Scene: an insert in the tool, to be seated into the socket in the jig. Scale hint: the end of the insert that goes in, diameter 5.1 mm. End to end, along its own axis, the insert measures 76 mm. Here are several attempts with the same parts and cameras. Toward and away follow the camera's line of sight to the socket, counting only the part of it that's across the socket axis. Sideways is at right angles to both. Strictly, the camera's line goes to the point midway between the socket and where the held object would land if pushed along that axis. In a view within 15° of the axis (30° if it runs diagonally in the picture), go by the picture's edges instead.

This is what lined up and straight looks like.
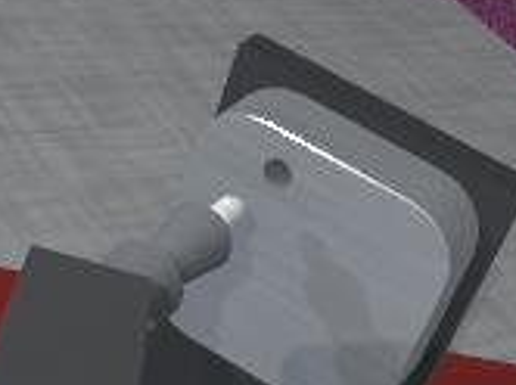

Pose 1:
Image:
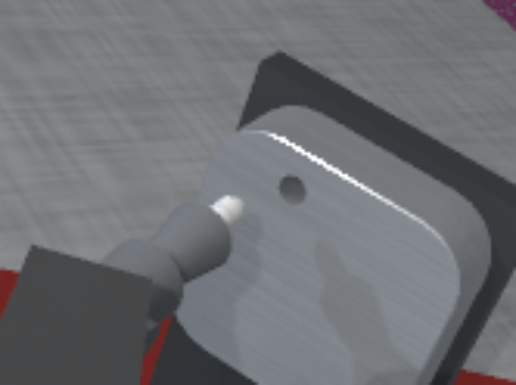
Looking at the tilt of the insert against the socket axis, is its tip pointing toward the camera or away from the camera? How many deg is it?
Away, 2°
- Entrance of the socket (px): [292, 190]
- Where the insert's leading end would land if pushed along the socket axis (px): [287, 171]
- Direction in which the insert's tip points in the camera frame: [0.48, -0.45, 0.75]
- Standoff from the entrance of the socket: 17.5 mm

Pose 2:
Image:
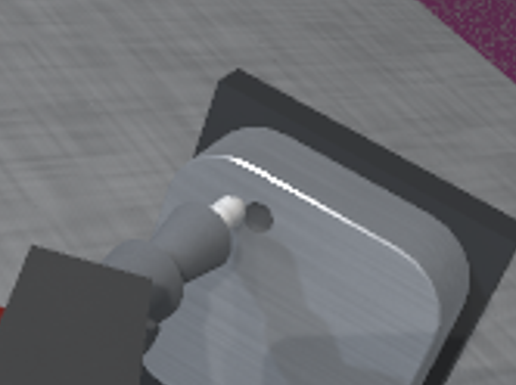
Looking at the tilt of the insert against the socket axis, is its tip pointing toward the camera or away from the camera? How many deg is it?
Toward, 1°
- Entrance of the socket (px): [258, 217]
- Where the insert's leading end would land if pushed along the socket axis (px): [237, 205]
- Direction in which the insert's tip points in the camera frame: [0.48, -0.45, 0.75]
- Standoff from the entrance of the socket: 0.2 mm

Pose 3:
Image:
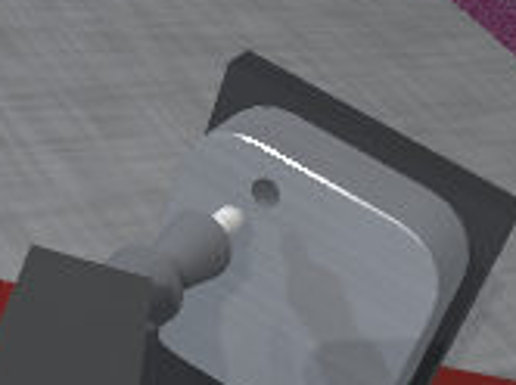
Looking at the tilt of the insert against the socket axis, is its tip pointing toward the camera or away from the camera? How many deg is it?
Away, 2°
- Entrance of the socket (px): [265, 192]
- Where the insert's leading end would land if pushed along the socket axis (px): [266, 193]
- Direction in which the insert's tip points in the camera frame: [0.48, -0.42, 0.77]
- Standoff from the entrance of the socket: 10.9 mm

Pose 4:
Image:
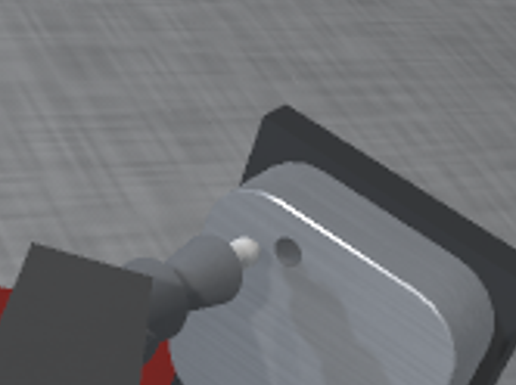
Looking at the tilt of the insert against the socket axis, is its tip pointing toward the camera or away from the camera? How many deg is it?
Away, 7°
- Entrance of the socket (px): [287, 252]
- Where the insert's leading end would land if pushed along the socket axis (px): [276, 234]
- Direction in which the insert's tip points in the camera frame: [0.54, -0.31, 0.78]
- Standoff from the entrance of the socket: 7.1 mm

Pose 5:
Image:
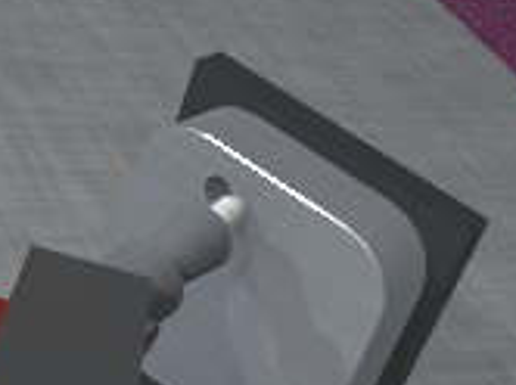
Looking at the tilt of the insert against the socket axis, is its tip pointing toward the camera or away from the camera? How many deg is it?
Away, 3°
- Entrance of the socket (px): [217, 191]
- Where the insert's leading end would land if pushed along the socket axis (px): [238, 205]
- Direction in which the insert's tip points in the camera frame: [0.48, -0.45, 0.75]
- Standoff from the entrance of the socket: 0.4 mm

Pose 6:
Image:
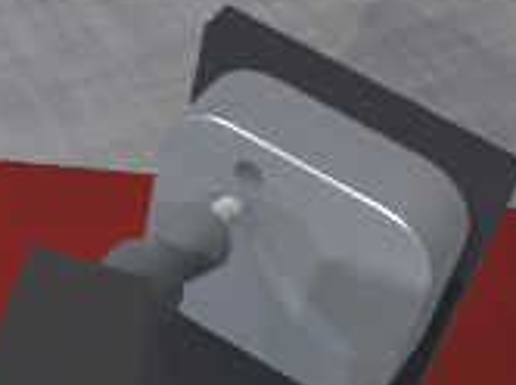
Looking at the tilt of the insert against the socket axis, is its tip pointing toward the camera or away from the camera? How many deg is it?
Away, 13°
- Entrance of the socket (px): [248, 174]
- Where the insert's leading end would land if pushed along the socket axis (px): [246, 195]
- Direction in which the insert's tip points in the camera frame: [0.48, -0.45, 0.75]
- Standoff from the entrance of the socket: 3.1 mm

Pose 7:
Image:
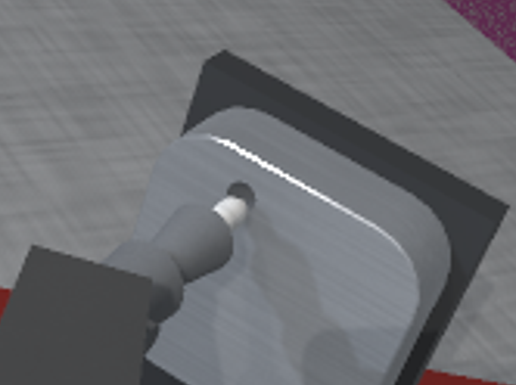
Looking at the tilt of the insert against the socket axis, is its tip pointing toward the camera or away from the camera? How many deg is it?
0°
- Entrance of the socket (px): [241, 197]
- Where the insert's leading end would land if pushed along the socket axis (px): [247, 200]
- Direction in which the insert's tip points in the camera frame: [0.48, -0.45, 0.75]
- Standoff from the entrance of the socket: 2.9 mm
